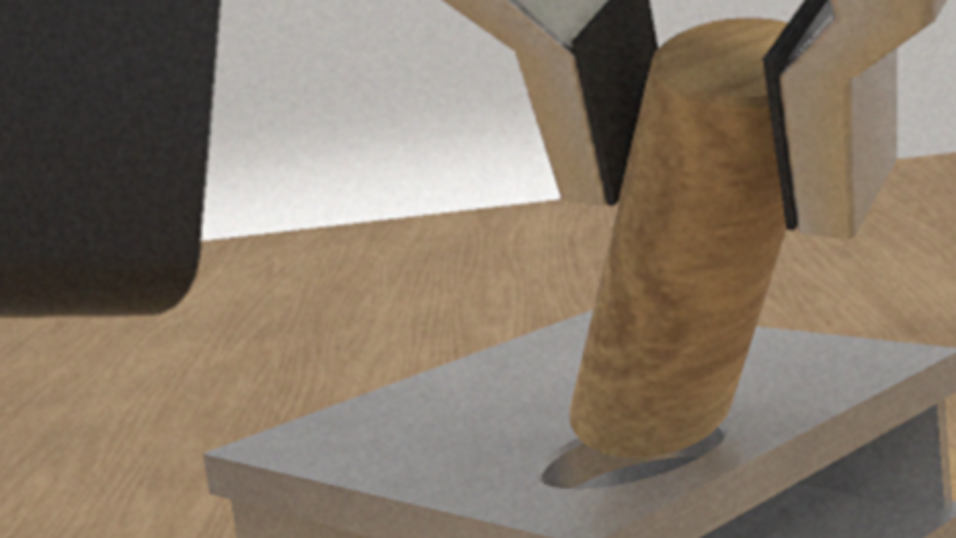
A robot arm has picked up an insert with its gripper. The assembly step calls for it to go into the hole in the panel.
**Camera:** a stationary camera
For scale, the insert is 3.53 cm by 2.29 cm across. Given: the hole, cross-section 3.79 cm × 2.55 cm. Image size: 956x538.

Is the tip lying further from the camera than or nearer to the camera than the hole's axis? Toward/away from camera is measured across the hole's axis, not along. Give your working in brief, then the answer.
Tip at (651, 407), hole at (633, 449)
Gap along the axis ≈ 5.7 mm
Pushed straight in, it lands at (655, 438)
Its miss has a component of 7.9 px further from the camera
Scale that way ≈ 1.84 px/mm
Offset = 7.9 / 1.84 = 4.3 mm
So: further
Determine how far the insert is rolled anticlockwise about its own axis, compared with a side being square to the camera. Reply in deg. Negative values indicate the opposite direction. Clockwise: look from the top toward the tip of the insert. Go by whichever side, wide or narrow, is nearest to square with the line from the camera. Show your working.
Across its tip, its midline runs from (610, 375) to (694, 440)
Square to the camera, that would run from (595, 391) to (708, 423)
So it's rolled about 33° clockwise
So: -33
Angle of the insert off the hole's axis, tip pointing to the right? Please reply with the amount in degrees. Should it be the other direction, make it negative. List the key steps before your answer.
Tip at (651, 407)
50 mm back along its center line: (717, 170)
If it were straight, that would be at (620, 124)
The difference has a component of 87.0 px to the right
At about 6.13 px/mm, that's 87.0 / 6.13 = 14.2 mm
Its top leans asin(14.2 / 50) = 16° that way, so its tip points to the left
So: -16
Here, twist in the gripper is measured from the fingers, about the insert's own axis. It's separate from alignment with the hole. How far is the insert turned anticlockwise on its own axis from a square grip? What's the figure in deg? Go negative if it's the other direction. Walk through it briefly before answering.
Across its tip, its midline runs from (610, 375) to (694, 440)
Square in the fingers, that would run from (600, 382) to (703, 433)
So it's rolled about 17° clockwise
So: -17
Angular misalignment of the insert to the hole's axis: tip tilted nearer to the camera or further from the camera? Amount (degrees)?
25° further
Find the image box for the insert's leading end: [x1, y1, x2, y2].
[574, 361, 724, 457]
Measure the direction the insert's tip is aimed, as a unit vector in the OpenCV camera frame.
[-0.21, 0.81, 0.55]
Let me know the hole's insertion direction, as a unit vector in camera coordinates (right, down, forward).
[0.10, 0.98, 0.19]
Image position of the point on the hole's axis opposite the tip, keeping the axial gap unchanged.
(630, 417)
